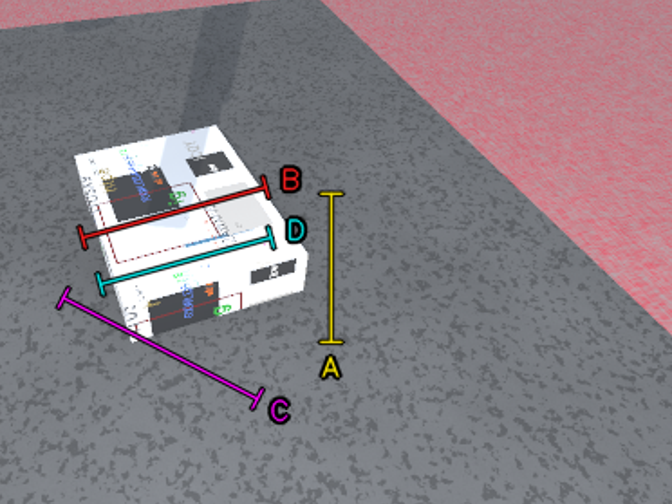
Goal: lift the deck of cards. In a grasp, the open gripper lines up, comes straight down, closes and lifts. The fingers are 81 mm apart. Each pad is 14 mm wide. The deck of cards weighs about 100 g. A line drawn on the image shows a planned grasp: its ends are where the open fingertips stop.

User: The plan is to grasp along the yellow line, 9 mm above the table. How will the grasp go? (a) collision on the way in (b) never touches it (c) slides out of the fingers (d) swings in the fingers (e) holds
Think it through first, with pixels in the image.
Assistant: Open fingertips: (331, 342) and (331, 193)
Way in: clear.
Between the pads: nothing. They close 3 mm to the side of it.
Answer: b
